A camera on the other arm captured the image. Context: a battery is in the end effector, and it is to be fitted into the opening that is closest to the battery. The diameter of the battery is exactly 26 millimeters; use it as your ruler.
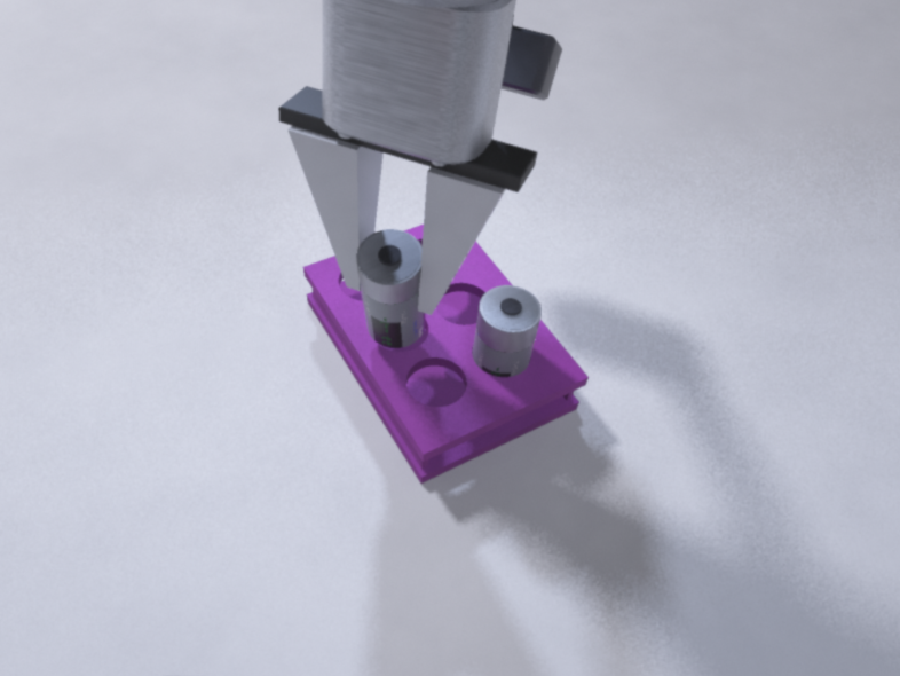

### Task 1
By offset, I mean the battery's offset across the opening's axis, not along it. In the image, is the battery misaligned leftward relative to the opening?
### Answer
Yes
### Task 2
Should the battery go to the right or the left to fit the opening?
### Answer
It should go to the right.
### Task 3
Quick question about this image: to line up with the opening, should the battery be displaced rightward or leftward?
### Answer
It should be displaced rightward.
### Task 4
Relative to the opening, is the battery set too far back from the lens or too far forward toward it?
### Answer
Too far forward toward the lens, 4 mm.
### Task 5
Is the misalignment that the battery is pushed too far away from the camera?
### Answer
No
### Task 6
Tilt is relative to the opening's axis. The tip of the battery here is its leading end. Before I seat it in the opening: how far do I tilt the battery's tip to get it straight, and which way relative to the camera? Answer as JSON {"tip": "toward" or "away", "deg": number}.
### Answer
{"tip": "toward", "deg": 9.8}
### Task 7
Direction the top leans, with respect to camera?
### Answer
Toward the camera.
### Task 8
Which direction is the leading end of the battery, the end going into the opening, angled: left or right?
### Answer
right
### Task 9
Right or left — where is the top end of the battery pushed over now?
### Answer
It is pushed over to the left.
